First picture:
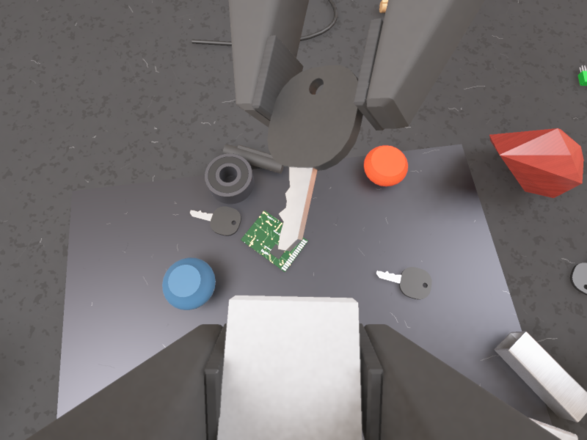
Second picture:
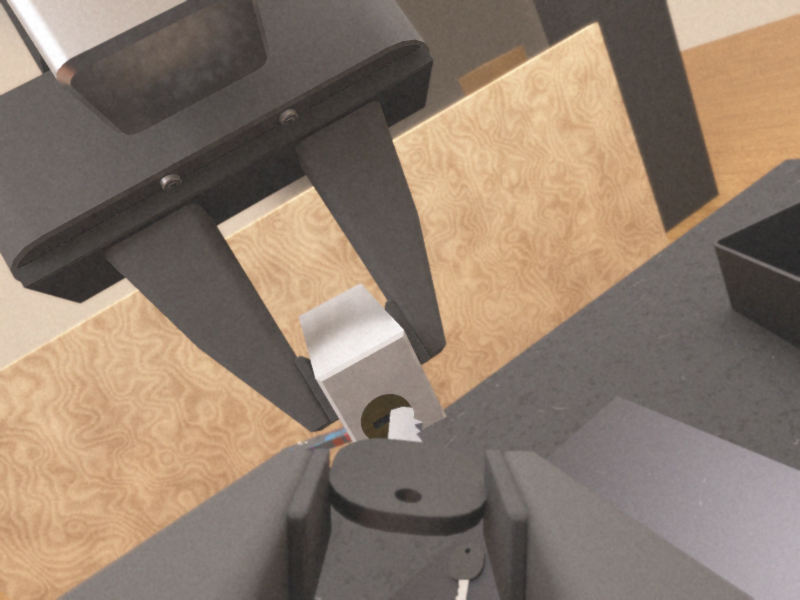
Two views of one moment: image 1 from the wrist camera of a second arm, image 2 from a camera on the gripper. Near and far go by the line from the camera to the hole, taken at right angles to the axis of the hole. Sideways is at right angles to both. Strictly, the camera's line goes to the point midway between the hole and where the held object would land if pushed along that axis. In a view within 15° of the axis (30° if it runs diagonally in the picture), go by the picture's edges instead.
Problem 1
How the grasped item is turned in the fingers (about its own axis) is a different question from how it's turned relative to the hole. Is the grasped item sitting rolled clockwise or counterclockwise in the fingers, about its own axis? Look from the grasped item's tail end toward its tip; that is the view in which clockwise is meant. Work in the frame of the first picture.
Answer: clockwise
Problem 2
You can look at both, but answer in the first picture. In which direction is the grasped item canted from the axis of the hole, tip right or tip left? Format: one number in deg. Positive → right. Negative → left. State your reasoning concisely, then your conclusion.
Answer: Tip at (284, 250)
30 mm back along its center line: (312, 122)
If it were straight, that would be at (288, 134)
The difference has a component of 22.9 px right
At about 4.15 px/mm, that's 22.9 / 4.15 = 5.5 mm
Its tail end leans asin(5.5 / 30) = 11° that way, so its tip points left
Answer: -11
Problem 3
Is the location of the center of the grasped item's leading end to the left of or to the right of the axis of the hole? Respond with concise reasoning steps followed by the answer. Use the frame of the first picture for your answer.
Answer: Tip at (284, 250), hole at (305, 306)
Gap along the axis ≈ 11.6 mm
Pushed straight in, it lands at (282, 302)
Its miss has a component of 22.9 px left
Scale that way ≈ 4.51 px/mm
Offset = 22.9 / 4.51 = 5.1 mm
Answer: left
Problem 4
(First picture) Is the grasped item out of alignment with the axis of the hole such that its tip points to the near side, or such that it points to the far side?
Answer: far side
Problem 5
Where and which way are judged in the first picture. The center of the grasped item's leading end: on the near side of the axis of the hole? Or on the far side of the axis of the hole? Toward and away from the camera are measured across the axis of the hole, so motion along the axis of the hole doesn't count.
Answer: near side
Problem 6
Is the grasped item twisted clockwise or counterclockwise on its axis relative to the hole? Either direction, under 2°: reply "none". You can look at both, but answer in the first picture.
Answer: clockwise
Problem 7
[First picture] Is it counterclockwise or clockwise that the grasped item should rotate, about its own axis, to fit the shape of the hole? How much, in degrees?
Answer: counterclockwise, 32°
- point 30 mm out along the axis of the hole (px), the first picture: (307, 186)
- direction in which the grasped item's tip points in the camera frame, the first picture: [-0.21, 0.97, -0.08]
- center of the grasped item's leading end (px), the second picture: (407, 411)
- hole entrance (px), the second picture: (387, 418)
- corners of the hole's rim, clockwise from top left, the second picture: (371, 423), (398, 407), (402, 414), (375, 429)
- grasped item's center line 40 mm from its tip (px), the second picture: (407, 511)
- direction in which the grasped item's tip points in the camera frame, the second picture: [0.01, -0.13, 0.99]
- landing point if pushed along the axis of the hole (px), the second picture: (393, 389)
